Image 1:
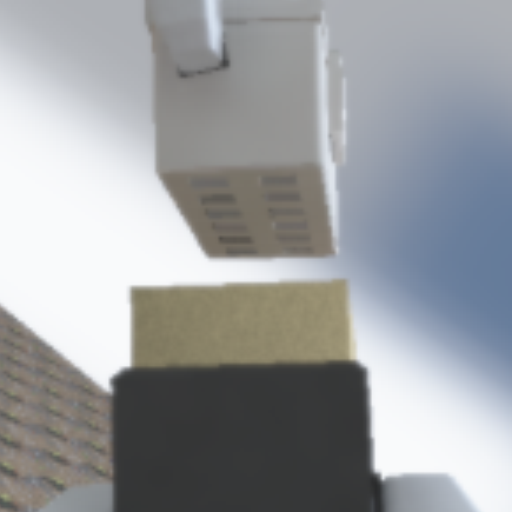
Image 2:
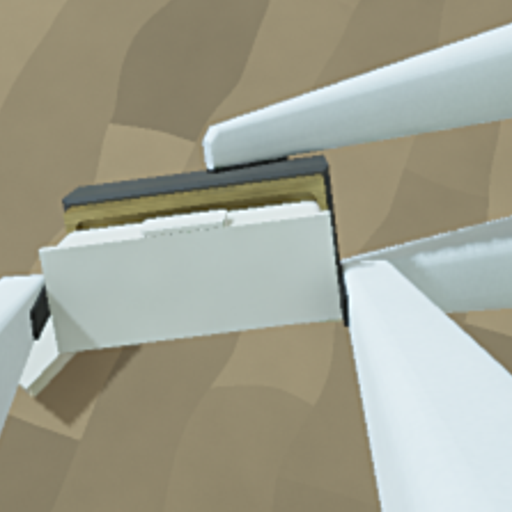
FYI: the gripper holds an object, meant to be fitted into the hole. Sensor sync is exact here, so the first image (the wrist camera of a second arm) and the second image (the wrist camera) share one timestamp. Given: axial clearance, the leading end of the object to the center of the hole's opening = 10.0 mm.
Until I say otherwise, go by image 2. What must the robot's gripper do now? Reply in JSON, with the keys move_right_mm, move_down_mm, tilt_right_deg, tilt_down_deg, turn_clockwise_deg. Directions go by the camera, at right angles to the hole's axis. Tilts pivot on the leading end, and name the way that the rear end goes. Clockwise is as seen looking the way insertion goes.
{"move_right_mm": -0.2, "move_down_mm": 0.2, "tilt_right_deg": 0, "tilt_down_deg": 0, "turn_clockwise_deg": 0}
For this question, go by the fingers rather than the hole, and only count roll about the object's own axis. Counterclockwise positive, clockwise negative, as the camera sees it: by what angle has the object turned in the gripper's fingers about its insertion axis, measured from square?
5°
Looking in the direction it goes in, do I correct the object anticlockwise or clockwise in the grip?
clockwise
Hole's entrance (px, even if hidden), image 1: (259, 322)
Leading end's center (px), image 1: (258, 219)
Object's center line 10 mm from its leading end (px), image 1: (255, 118)
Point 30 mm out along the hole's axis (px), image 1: (250, 19)
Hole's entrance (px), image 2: (200, 251)
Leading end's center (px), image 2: (198, 262)
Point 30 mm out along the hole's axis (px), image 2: (186, 295)
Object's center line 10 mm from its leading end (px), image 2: (193, 277)
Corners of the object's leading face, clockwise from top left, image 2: (65, 233), (318, 200), (329, 291), (81, 323)
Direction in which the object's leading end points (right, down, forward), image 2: [0.00, -0.23, 0.97]
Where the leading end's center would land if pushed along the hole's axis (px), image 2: (202, 249)
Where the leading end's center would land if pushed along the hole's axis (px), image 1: (261, 322)
